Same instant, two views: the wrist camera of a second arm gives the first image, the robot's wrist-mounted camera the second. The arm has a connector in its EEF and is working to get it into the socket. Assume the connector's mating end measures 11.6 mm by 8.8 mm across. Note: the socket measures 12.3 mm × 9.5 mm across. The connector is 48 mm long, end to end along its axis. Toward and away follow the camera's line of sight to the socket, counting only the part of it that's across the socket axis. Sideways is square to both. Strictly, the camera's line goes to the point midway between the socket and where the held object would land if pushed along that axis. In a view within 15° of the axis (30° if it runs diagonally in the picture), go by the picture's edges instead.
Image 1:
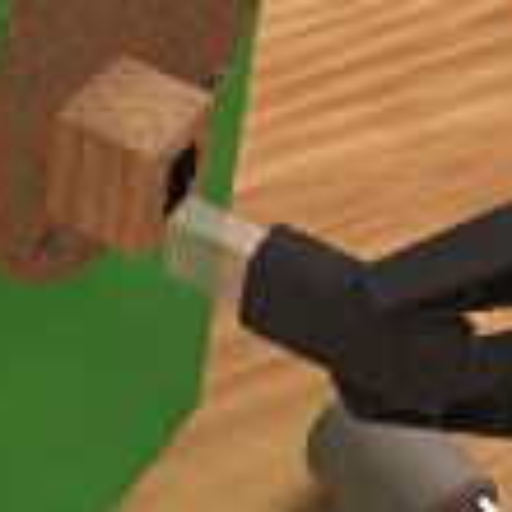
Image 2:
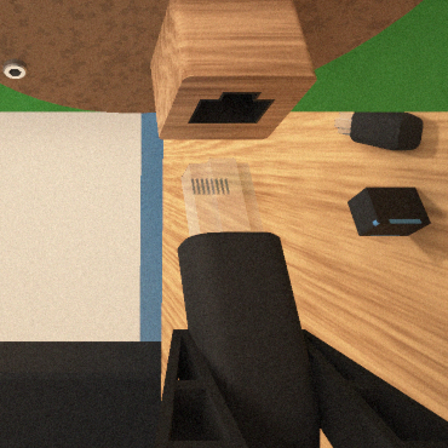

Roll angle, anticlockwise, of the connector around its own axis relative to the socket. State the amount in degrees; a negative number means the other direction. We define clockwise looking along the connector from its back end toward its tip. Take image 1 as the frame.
0
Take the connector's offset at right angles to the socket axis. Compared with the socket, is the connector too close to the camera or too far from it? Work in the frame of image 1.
Too close
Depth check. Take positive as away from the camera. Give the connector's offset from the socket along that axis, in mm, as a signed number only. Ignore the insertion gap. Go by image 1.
-8.6
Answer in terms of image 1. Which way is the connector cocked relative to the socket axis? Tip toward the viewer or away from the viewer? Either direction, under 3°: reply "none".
none
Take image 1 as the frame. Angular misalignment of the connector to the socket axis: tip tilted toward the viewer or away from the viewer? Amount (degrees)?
Toward, 1°
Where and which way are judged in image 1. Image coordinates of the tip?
(175, 232)
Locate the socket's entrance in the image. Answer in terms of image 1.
(178, 179)
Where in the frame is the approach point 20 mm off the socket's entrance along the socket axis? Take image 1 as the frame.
(285, 229)
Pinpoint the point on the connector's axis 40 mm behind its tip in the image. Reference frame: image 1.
(406, 345)
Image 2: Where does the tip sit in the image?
(213, 169)
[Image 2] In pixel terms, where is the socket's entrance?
(229, 111)
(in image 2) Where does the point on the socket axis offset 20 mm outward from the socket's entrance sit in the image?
(249, 213)
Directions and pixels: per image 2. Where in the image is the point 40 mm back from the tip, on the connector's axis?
(254, 389)
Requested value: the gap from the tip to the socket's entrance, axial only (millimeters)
6.4 mm
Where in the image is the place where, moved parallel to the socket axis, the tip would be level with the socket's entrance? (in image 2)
(208, 141)
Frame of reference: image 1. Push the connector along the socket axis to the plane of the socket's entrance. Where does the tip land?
(141, 215)
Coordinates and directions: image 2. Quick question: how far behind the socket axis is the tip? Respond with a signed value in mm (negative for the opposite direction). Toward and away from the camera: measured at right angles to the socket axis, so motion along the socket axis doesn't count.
10.7
